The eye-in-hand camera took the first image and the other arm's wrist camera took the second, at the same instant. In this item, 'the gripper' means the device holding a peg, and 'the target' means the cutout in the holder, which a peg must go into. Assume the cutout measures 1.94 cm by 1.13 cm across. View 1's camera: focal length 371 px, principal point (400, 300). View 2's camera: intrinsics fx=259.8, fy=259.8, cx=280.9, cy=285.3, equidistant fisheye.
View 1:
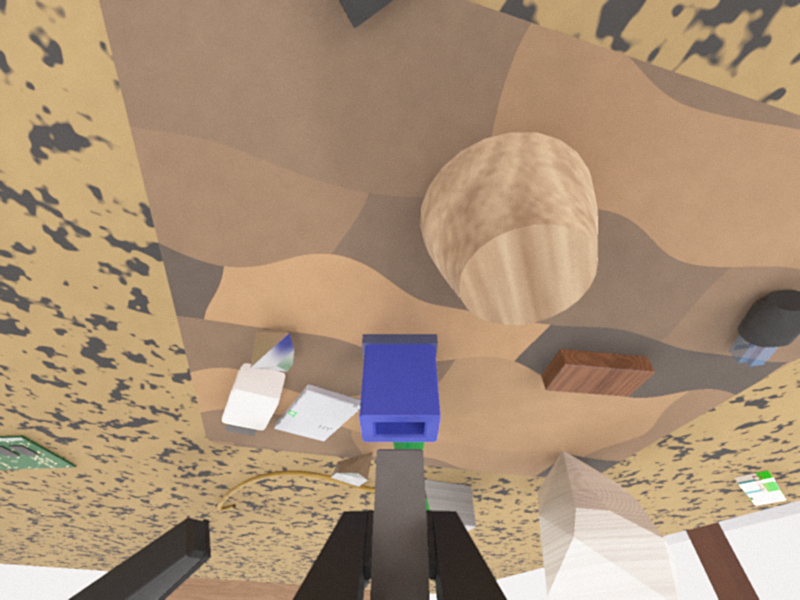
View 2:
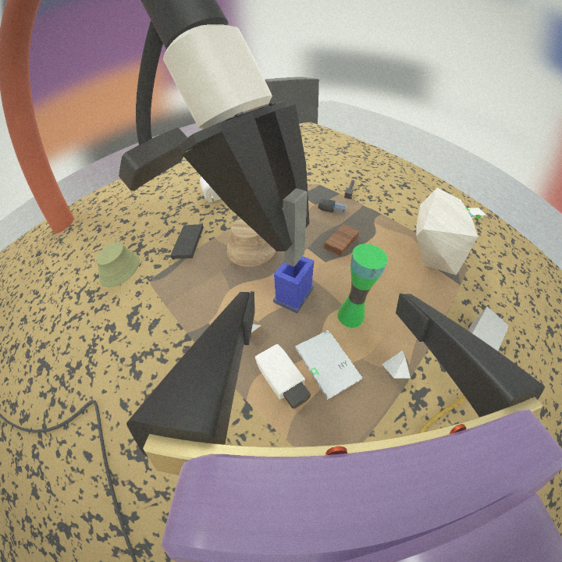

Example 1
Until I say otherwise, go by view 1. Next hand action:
It's lined up and straight, so slide it straight in.

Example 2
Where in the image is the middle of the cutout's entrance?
(399, 429)

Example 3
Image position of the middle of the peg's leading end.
(399, 452)

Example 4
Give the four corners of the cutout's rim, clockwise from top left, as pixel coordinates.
(374, 423), (425, 423), (424, 436), (375, 436)

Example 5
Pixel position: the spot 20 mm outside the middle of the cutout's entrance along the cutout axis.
(399, 484)

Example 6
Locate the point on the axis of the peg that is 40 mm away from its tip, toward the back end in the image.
(400, 586)

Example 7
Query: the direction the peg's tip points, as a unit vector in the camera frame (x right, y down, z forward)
[0.00, -0.71, 0.71]

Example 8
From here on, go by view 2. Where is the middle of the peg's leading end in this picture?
(294, 259)

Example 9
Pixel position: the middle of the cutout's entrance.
(294, 267)

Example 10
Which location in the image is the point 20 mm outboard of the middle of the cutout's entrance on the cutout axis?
(294, 248)

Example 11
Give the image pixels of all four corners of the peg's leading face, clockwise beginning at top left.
(295, 252), (302, 254), (293, 266), (286, 263)

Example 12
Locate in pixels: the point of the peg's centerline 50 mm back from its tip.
(295, 205)

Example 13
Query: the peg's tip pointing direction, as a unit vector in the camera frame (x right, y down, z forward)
[0.02, 0.64, 0.77]

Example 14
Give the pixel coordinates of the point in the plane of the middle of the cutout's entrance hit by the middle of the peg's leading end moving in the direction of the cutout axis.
(294, 266)

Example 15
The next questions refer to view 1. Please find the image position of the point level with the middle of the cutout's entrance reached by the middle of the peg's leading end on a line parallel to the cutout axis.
(399, 429)

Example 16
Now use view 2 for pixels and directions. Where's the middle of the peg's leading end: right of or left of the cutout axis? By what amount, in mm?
left, 0.2 mm
